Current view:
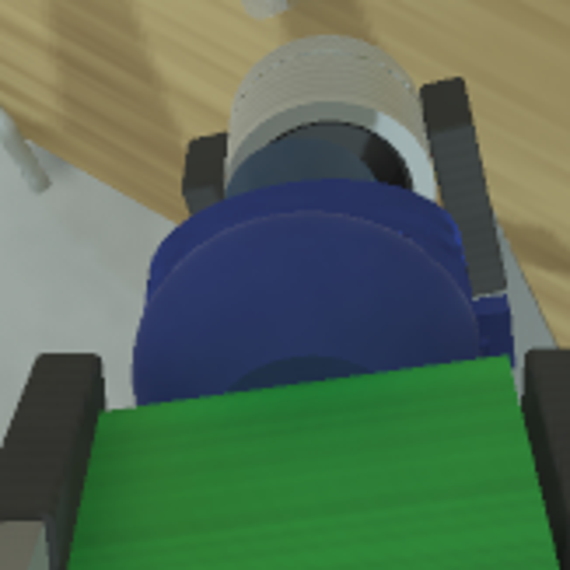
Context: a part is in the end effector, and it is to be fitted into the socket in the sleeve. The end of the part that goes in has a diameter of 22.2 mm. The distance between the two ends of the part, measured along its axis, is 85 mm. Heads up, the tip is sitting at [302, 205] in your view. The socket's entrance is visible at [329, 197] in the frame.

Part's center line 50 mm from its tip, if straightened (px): [301, 433]
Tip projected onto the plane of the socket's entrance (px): [302, 168]
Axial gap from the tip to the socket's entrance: 10.7 mm
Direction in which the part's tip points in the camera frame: [-0.02, -0.57, 0.82]
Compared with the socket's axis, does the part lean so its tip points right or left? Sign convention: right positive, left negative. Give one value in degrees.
-1
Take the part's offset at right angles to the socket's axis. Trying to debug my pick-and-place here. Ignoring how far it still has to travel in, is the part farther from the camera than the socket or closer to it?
Closer
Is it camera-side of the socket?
Yes.
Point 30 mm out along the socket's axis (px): [332, 312]
